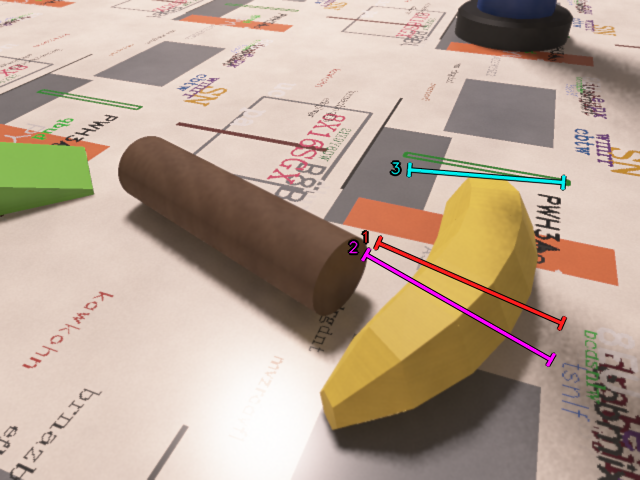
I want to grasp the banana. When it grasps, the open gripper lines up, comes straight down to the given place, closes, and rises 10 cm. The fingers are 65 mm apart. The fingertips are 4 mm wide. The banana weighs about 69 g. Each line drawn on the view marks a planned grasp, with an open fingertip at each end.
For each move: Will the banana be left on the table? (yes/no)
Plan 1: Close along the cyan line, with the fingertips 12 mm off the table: yes
